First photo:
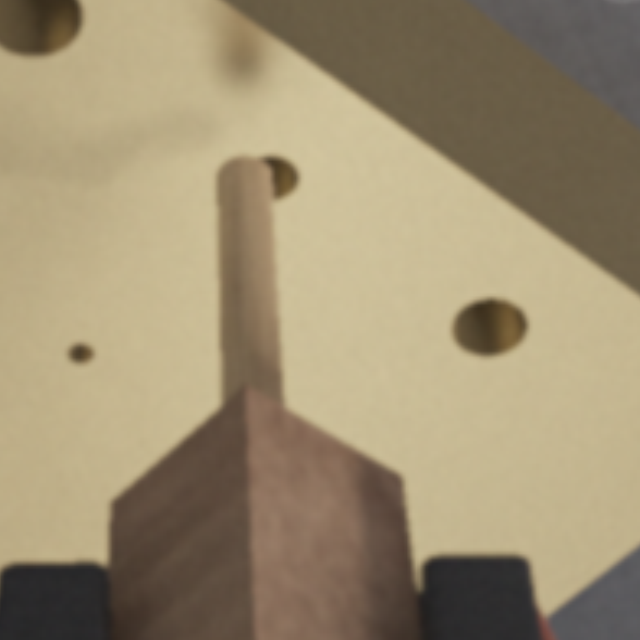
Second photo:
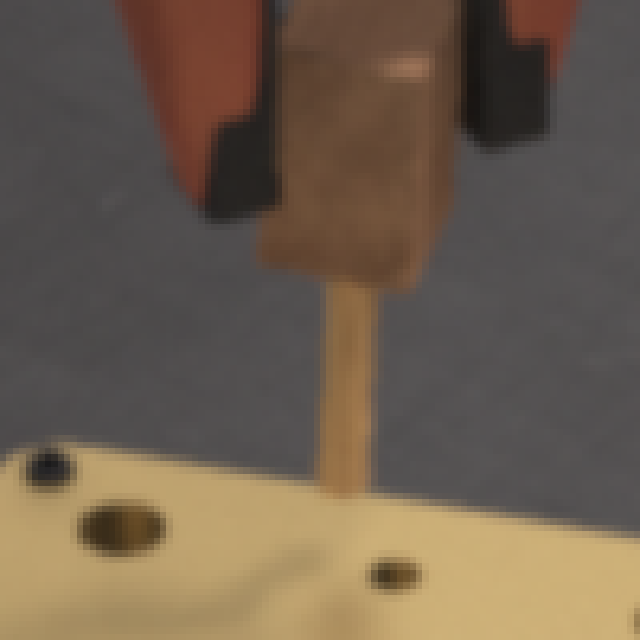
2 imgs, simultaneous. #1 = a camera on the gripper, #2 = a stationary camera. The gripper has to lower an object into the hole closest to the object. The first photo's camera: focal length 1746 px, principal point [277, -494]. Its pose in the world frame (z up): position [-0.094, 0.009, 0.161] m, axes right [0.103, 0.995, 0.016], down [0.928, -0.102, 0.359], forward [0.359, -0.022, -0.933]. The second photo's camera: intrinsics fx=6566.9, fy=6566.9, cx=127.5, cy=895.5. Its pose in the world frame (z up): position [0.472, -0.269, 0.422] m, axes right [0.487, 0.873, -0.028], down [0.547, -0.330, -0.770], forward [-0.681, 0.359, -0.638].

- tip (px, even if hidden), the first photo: [243, 171]
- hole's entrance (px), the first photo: [270, 178]
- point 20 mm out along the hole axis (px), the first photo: [273, 350]
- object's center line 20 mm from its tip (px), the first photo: [251, 363]
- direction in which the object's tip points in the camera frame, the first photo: [-0.05, -0.40, 0.91]
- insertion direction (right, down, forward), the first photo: [-0.02, -0.36, 0.93]
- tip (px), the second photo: [341, 488]
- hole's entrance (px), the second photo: [394, 575]
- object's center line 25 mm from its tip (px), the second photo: [352, 284]
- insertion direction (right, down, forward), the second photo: [0.03, 0.77, 0.64]
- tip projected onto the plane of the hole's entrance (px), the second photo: [342, 544]
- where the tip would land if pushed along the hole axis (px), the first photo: [243, 119]
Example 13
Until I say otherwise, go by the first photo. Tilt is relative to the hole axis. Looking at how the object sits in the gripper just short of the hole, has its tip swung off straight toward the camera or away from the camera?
Its tip has swung 3° toward the camera.
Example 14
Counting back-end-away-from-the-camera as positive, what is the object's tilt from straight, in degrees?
3 degrees
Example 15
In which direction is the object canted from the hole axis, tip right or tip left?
left
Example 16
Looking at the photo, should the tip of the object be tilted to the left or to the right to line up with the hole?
To the right.
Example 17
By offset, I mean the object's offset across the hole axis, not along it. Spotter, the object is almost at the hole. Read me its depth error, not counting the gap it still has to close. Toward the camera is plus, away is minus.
+6.9 mm
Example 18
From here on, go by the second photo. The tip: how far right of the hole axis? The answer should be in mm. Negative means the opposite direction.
-5.2
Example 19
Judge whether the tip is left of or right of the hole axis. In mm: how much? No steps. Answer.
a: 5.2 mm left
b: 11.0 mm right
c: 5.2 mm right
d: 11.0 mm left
a
